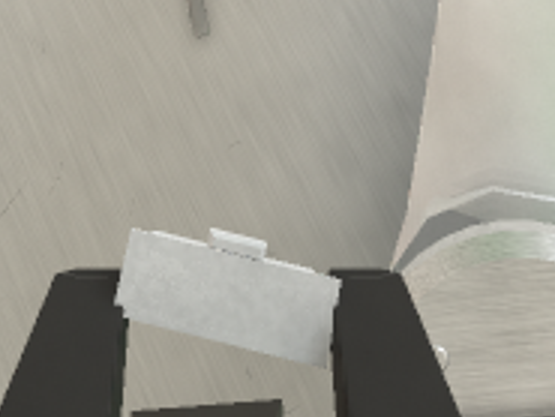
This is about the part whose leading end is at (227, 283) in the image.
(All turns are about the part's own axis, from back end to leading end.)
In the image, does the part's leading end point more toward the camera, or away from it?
Away

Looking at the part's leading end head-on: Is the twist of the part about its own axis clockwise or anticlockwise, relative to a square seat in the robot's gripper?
Anticlockwise

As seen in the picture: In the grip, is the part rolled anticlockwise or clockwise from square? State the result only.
Clockwise
